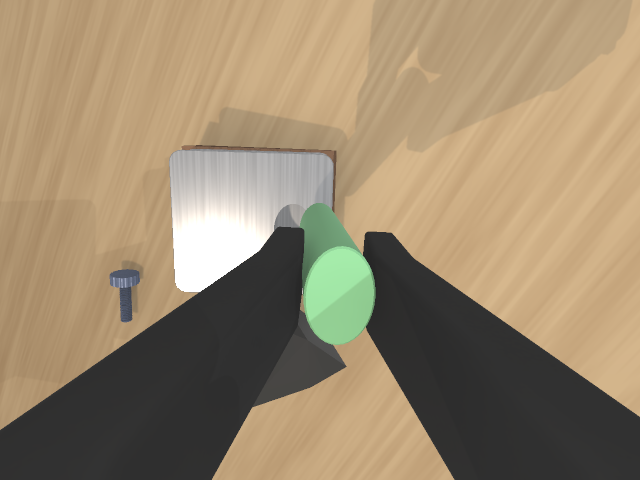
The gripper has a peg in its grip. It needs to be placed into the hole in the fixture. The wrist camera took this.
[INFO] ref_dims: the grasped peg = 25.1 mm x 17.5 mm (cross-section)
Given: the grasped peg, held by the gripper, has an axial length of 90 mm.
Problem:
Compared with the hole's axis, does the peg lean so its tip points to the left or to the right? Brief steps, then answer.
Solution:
Tip at (318, 229)
50 mm back along its center line: (326, 256)
If it were straight, that would be at (321, 261)
The difference has a component of 5.2 px to the right
At about 2.94 px/mm, that's 5.2 / 2.94 = 1.8 mm
Its rear end leans asin(1.8 / 50) = 2° that way, so its tip points to the left
Answer: left
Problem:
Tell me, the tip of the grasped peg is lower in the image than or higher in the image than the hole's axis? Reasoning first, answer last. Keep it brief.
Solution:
Tip at (318, 229), hole at (293, 230)
Gap along the axis ≈ 22.3 mm
Pushed straight in, it lands at (317, 220)
Its miss has a component of 9.7 px toward the top of the picture
Scale that way ≈ 1.9 px/mm
Offset = 9.7 / 1.9 = 5.1 mm
Answer: higher
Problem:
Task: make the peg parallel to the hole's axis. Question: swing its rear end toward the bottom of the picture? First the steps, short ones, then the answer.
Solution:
Tip at (318, 229)
50 mm back along its center line: (326, 256)
If it were straight, that would be at (321, 261)
The difference has a component of 4.9 px toward the top of the picture
At about 2.83 px/mm, that's 4.9 / 2.83 = 1.7 mm
Its rear end leans asin(1.7 / 50) = 2° that way, so its tip points toward the bottom of the picture
Answer: yes
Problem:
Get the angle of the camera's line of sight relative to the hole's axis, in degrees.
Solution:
13
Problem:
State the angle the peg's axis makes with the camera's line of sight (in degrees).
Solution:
11
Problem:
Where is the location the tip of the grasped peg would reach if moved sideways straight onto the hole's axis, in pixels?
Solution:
(291, 240)
